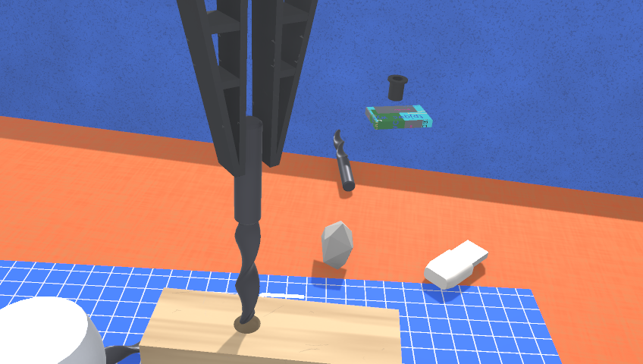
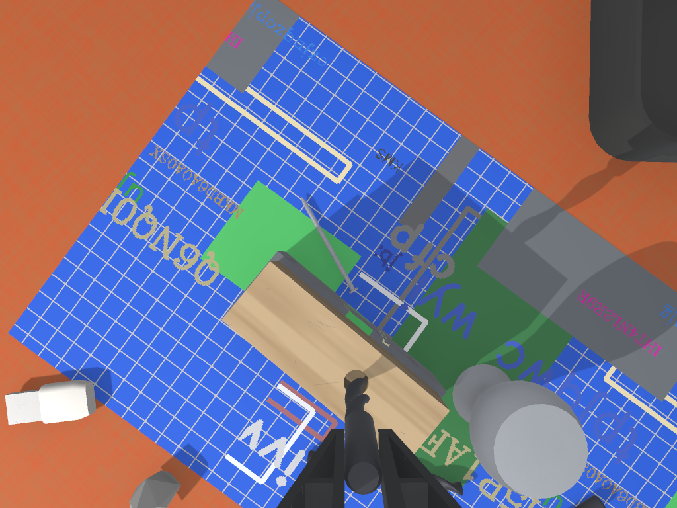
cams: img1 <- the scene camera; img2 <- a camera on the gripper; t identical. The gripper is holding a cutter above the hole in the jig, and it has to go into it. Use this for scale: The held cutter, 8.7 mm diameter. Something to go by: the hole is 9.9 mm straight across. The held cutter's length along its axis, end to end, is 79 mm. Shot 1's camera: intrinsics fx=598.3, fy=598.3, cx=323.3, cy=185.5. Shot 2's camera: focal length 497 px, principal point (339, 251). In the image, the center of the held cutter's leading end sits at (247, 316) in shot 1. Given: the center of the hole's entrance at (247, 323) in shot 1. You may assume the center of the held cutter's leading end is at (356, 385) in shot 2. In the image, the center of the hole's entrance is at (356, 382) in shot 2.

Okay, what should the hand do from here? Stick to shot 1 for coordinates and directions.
It's lined up and straight, so push it straight in.
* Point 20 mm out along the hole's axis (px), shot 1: (247, 282)
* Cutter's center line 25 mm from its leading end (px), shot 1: (247, 263)
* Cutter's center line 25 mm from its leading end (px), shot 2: (357, 404)
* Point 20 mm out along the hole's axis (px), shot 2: (357, 396)
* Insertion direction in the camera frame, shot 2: [0.00, 0.01, 1.00]
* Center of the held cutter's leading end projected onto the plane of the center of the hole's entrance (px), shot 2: (355, 382)
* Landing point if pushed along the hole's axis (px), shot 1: (247, 323)
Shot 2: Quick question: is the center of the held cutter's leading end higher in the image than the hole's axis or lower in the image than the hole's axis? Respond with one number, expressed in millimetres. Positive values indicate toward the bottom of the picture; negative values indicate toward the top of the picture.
0
